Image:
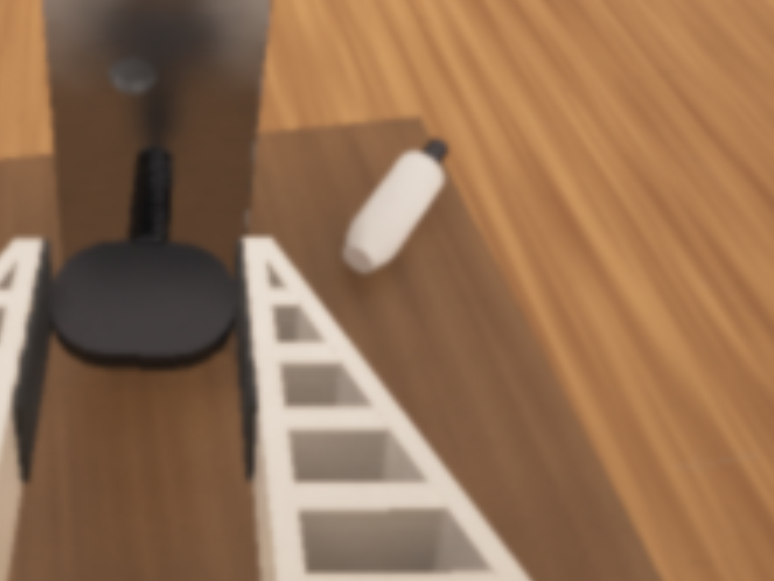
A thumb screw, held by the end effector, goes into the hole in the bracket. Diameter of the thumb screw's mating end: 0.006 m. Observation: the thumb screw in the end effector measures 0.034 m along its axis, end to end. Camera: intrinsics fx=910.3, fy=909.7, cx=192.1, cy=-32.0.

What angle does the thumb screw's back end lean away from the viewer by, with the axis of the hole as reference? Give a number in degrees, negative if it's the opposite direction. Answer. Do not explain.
-1
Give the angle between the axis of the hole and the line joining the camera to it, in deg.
42
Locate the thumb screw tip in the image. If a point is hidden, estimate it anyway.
[155, 158]
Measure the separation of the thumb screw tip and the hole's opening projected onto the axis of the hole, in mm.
2.7
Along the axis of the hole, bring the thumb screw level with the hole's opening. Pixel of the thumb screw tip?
[155, 144]
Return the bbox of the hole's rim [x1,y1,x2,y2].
[109, 58, 155, 93]
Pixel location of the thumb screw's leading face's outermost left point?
[136, 156]
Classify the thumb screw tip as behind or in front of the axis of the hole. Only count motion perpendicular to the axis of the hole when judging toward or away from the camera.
Behind
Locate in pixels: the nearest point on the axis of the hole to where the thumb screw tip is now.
[131, 88]
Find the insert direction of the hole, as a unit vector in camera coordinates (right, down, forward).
[0.01, -0.58, 0.82]
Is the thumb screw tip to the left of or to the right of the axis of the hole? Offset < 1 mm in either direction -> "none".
Right
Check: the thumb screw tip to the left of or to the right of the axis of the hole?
Right
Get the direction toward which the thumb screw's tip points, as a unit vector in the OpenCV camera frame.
[0.03, -0.56, 0.83]
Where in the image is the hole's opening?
[132, 76]
